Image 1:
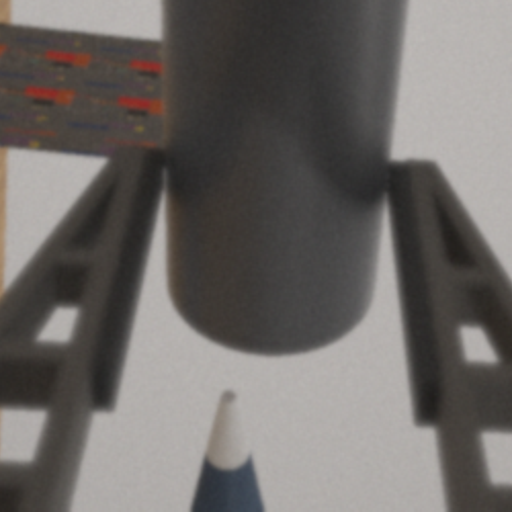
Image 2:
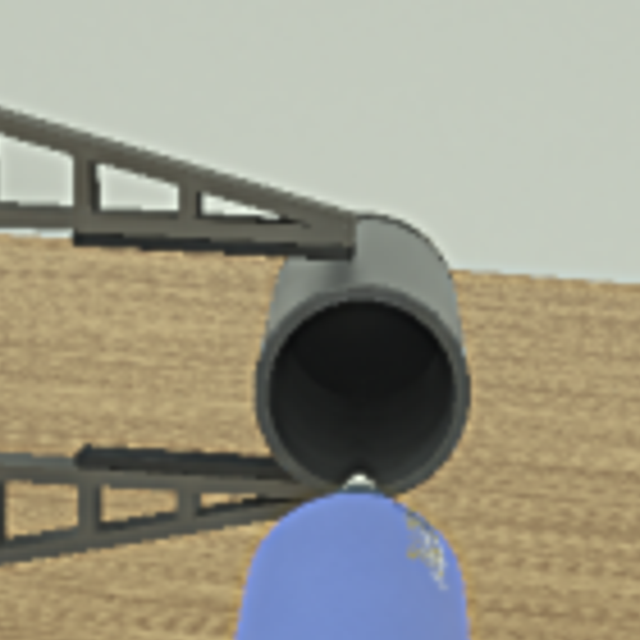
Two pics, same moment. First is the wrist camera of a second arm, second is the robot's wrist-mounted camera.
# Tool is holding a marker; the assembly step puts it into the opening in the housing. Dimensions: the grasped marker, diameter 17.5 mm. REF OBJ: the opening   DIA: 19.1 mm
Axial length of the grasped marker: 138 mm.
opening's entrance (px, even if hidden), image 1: [271, 277]
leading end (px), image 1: [228, 396]
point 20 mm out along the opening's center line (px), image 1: [264, 406]
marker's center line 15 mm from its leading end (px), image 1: [227, 481]
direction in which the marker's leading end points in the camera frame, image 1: [0.03, -0.87, -0.49]
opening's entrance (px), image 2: [361, 395]
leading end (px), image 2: [359, 485]
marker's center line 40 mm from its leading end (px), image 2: [354, 611]
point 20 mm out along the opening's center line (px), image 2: [360, 443]
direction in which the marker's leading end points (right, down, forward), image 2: [0.01, -0.42, 0.91]
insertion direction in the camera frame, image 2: [0.01, -0.43, 0.91]
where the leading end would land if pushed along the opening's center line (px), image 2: [361, 437]
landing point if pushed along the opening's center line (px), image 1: [231, 275]
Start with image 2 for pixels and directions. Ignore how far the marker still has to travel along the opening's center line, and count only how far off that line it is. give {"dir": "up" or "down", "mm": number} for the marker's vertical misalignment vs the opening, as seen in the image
{"dir": "down", "mm": 4}
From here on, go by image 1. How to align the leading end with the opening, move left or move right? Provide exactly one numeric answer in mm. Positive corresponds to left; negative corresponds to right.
-4
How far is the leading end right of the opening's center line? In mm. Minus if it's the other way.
-4
